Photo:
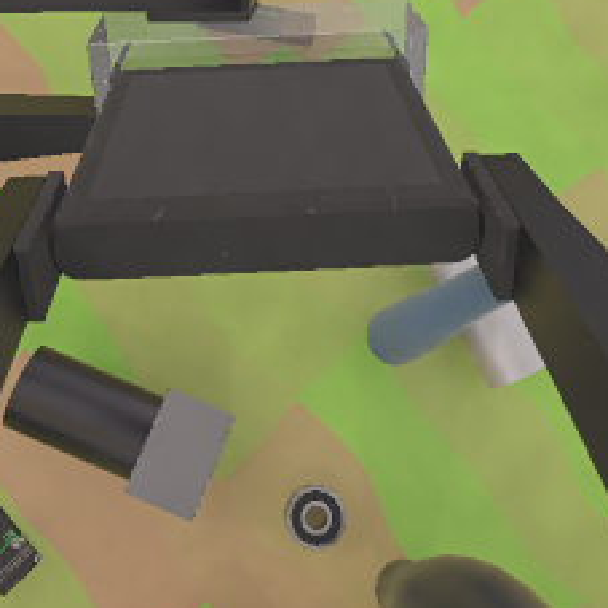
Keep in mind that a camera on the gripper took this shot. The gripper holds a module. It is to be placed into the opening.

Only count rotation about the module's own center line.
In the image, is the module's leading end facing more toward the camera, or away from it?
Away
